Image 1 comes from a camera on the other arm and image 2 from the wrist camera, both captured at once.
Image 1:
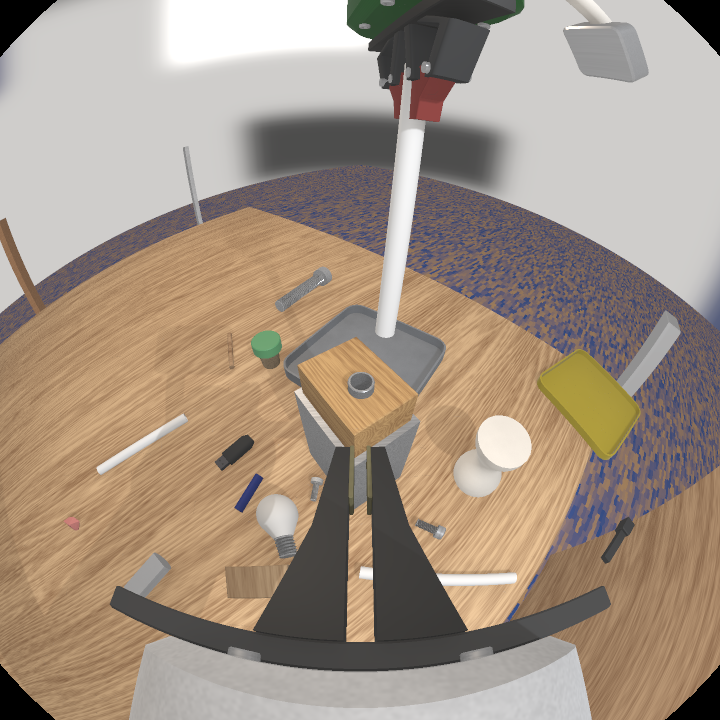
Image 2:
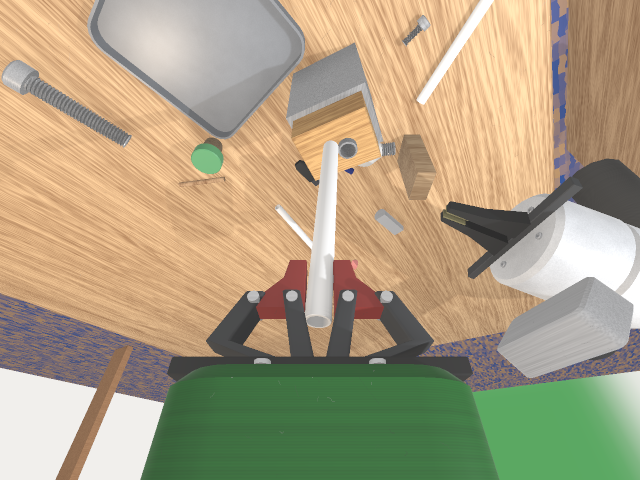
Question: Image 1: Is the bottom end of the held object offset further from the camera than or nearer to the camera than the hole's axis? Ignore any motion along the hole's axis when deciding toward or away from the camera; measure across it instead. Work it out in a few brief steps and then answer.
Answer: Image 1: tip at (384, 331), hole at (361, 381)
Image 2: tip at (330, 147), hole at (348, 150)
Let g be the gap along the axis, d the offset away from image 1's camera, and s the offset to the right in image 1
s ≈ 11.4 mm
In image 1 it looks 28.6 mm out along the axis: 0.64 g + 0.77 d - 0.04 s = 28.6
In image 2 it looks -4.0 mm out along the axis: 0.54 g - 0.38 d - 0.75 s = -4.0
Solving: g = 22.1 mm, d = 19.4 mm
Answer: Further
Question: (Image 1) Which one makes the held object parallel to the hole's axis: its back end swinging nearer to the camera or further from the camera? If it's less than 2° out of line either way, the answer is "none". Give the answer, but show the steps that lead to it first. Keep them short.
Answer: If it were straight, the held object would be seen about 50° from end-on
It's seen about 55° from end-on
Its back end leans 55 - 50 = 5° further from the camera, so its tip points nearer to the camera
Answer: Nearer
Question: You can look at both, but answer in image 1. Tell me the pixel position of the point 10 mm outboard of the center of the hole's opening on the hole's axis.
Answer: (361, 369)
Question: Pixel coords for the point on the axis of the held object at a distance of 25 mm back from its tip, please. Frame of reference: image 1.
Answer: (390, 293)
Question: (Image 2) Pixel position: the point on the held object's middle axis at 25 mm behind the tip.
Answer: (329, 166)
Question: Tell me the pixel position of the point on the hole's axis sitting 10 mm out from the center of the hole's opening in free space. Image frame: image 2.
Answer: (348, 157)
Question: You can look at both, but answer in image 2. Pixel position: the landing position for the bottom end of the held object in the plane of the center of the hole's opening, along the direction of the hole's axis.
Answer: (330, 131)
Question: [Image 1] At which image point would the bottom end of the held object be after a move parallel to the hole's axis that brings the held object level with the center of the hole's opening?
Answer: (381, 359)
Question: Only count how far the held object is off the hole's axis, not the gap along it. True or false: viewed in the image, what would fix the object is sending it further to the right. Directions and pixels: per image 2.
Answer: True
